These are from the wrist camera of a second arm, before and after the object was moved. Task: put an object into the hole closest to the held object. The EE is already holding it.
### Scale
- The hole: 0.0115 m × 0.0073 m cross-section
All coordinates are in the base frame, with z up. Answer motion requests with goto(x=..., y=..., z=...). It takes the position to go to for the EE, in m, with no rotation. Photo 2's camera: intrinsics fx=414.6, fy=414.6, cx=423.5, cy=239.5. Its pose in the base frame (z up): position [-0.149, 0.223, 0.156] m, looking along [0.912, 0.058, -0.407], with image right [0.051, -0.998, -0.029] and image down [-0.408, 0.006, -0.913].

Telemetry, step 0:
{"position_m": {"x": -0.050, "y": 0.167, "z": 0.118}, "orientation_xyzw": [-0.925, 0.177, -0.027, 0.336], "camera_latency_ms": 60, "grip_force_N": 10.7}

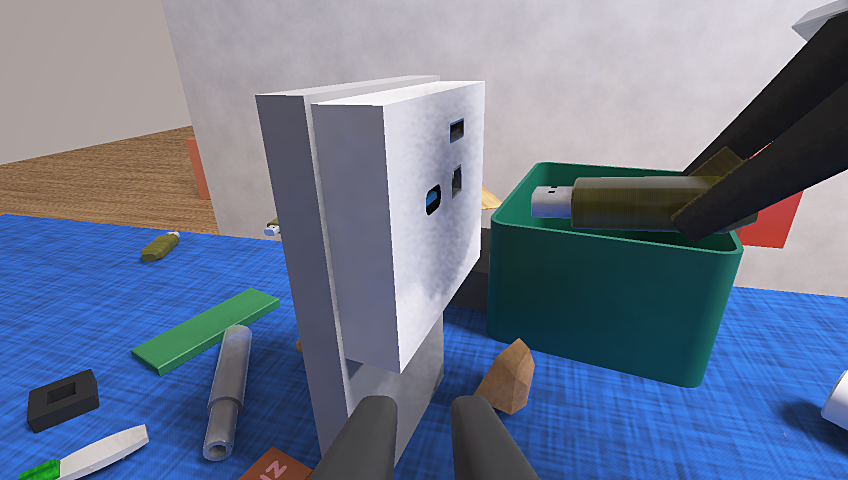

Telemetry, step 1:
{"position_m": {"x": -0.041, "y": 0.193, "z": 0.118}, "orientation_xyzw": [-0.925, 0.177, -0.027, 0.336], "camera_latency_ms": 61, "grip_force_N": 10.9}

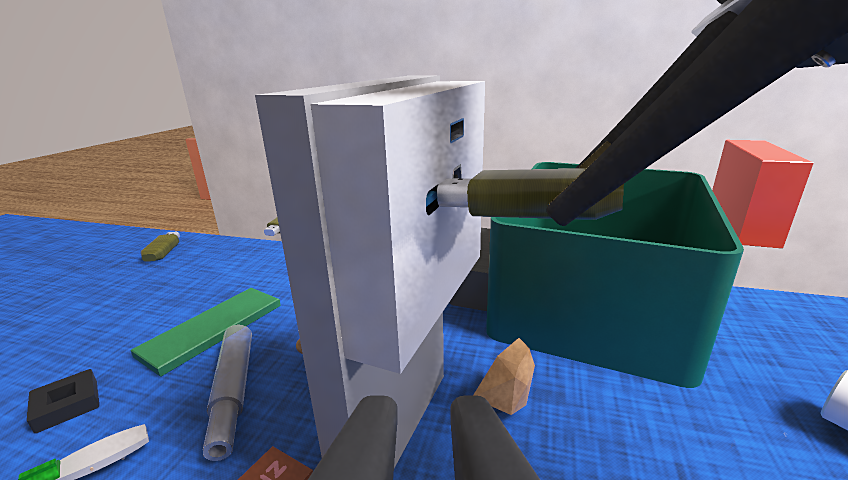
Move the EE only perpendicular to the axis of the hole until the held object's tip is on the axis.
goto(x=-0.047, y=0.195, z=0.118)

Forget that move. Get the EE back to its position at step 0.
goto(x=-0.050, y=0.167, z=0.118)

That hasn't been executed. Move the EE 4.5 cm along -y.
goto(x=-0.041, y=0.148, z=0.118)
